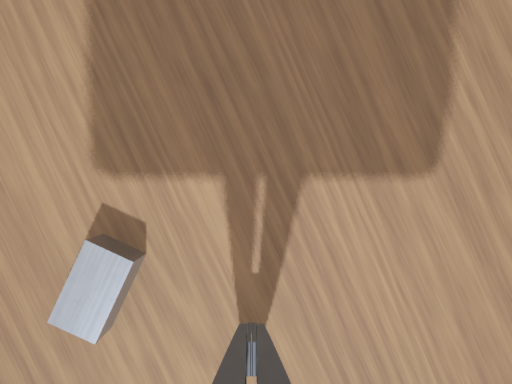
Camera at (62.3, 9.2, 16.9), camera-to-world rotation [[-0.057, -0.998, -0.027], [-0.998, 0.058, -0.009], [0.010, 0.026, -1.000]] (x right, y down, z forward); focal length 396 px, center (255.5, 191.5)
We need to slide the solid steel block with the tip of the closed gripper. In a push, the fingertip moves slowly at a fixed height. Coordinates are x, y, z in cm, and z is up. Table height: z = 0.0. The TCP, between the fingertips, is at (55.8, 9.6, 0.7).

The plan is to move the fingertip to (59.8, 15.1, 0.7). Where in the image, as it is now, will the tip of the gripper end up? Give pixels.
(111, 250)

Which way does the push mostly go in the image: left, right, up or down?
left

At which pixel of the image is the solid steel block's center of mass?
(99, 286)

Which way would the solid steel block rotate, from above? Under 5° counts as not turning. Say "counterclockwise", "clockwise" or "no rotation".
counterclockwise

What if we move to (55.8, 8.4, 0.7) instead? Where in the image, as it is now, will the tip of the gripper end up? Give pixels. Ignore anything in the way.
(279, 336)
